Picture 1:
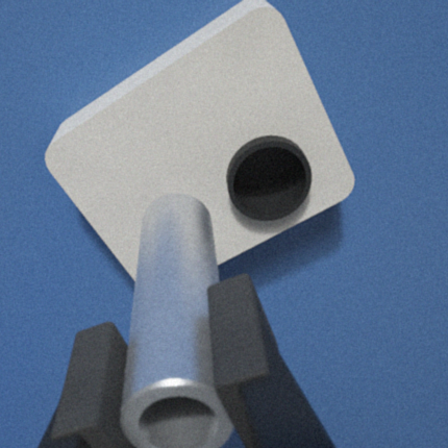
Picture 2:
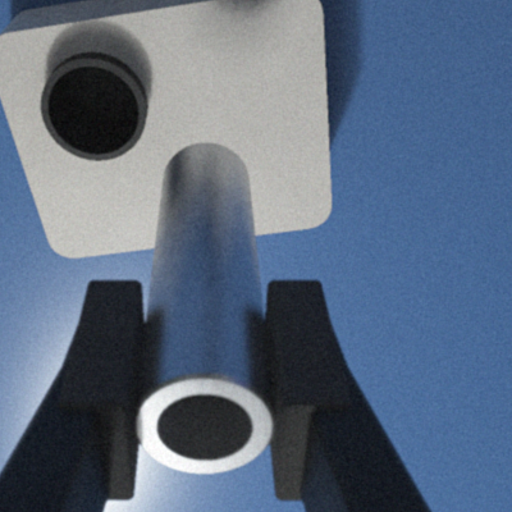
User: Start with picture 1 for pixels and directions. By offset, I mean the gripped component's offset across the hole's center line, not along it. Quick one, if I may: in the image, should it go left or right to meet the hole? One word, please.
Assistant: right
